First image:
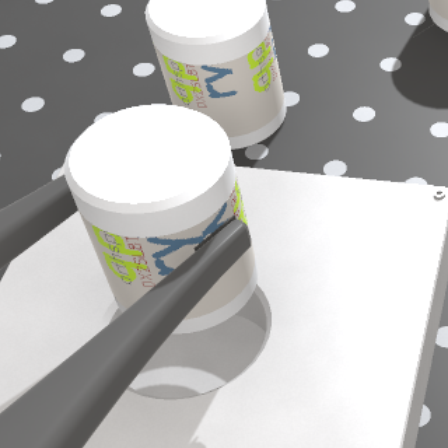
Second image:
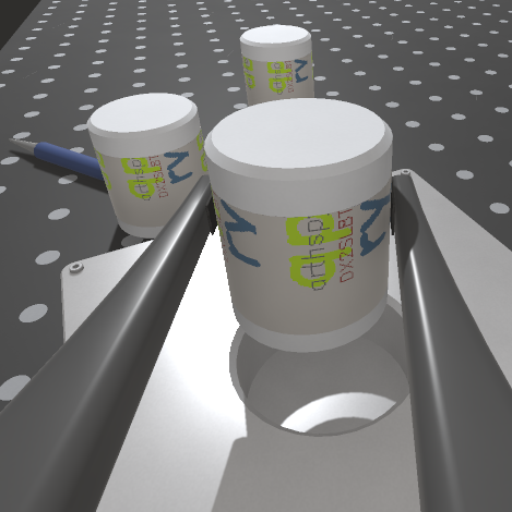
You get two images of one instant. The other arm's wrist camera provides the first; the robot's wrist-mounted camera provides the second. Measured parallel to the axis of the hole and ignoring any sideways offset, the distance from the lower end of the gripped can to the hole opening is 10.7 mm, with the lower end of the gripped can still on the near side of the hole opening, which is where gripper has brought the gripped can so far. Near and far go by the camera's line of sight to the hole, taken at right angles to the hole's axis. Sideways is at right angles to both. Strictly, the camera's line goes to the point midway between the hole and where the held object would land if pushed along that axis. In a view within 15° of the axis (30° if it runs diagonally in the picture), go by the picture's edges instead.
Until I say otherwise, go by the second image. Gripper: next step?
Swing the gripped can's back end 2° toward the camera, pivoting on its bottom. Shift the gripped can 4 mm right and 10 mm toward the camera. Then push it straight in.
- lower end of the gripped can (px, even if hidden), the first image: (187, 283)
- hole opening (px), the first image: (185, 327)
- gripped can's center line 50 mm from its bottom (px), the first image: (152, 170)
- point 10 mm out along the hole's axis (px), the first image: (177, 309)
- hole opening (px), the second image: (326, 344)
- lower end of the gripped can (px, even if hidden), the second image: (311, 296)
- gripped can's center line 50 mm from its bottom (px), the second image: (301, 153)
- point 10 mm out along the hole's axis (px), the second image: (325, 322)
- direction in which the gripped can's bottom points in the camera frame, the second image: [0.00, 0.86, 0.50]
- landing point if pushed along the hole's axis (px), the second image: (313, 320)
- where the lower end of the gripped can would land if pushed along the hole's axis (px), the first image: (195, 303)
